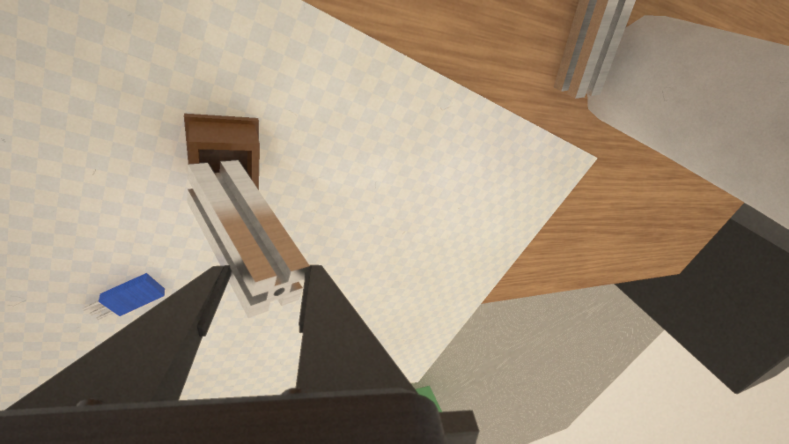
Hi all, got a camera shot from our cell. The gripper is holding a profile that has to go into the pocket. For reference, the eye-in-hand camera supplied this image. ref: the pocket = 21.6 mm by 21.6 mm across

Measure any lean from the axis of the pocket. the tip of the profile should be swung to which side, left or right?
right
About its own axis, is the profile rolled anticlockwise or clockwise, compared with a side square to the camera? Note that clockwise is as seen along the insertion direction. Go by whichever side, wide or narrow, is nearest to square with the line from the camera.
Clockwise
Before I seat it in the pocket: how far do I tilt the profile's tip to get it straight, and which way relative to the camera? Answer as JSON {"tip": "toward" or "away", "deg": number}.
{"tip": "away", "deg": 9}
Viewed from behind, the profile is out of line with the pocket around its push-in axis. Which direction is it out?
Clockwise
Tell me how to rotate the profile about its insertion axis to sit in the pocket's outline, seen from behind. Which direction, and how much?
Counterclockwise, 4 degrees
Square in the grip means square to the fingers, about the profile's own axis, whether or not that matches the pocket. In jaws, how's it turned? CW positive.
+17°
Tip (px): (212, 181)
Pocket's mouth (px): (226, 171)
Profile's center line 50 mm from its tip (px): (262, 263)
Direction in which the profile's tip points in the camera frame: [-0.59, -0.66, 0.47]
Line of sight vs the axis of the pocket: 30°
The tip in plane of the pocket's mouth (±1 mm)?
No
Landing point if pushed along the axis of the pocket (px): (212, 171)
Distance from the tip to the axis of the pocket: 5.9 mm
